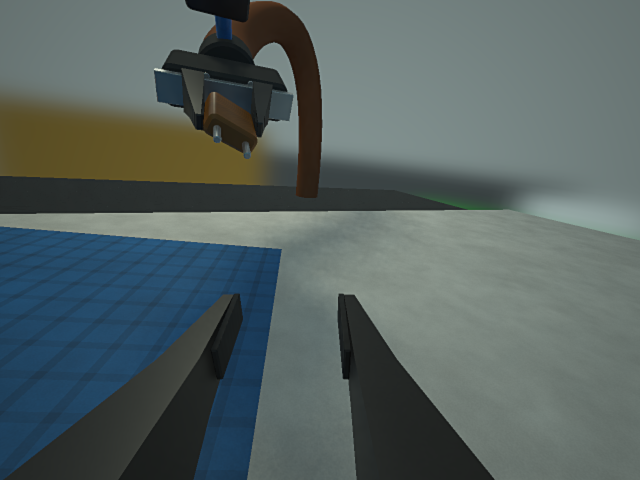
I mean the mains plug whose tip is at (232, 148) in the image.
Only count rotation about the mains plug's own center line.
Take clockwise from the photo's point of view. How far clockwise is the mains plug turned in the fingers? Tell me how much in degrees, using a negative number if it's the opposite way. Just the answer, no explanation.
25
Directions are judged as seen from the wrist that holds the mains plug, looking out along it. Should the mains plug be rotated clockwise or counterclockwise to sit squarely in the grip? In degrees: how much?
Clockwise, 25°
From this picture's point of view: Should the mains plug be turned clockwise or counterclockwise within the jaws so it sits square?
Counterclockwise
